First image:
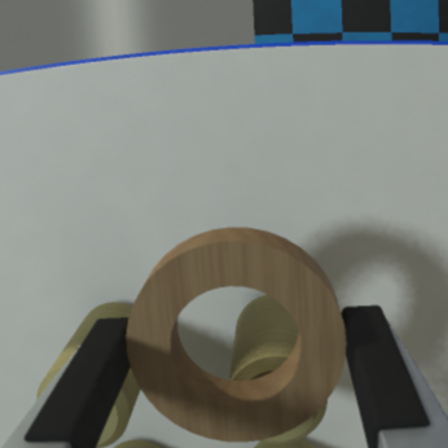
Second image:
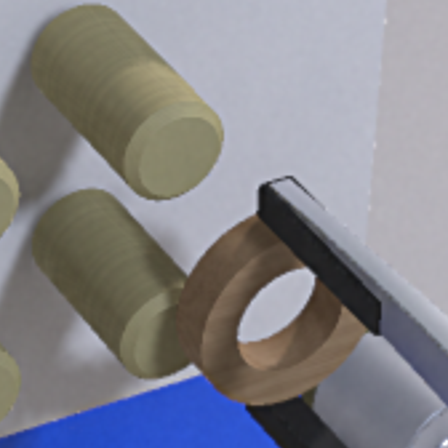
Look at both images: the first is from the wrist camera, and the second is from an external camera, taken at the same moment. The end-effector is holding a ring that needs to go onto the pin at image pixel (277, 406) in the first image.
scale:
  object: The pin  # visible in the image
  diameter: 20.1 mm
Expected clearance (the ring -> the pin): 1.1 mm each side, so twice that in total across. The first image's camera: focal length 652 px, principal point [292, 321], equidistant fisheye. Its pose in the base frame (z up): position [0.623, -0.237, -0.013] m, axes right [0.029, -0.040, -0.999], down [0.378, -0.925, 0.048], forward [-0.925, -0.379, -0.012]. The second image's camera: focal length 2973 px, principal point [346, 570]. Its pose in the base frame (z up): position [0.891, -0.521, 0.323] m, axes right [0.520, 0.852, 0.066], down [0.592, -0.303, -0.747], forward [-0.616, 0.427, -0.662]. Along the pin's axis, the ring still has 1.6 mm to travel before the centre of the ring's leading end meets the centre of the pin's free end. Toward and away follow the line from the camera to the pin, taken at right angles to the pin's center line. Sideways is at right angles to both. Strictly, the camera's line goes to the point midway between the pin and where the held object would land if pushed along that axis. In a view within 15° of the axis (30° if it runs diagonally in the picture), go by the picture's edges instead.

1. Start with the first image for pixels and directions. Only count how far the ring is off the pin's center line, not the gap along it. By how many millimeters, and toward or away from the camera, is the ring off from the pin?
17.4 mm toward the camera.
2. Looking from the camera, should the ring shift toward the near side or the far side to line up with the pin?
Far side
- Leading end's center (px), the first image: [238, 326]
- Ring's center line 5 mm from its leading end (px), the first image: [236, 337]
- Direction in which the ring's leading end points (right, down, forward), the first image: [-0.03, -0.38, 0.93]
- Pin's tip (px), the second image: [173, 340]
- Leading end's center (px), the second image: [263, 291]
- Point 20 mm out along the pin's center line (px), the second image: [226, 400]
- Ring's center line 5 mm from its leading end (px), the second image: [277, 305]
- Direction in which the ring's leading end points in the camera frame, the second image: [-0.52, -0.59, 0.62]
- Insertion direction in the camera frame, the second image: [-0.52, -0.59, 0.62]
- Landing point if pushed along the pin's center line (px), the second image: [259, 287]
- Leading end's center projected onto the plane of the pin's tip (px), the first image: [238, 323]
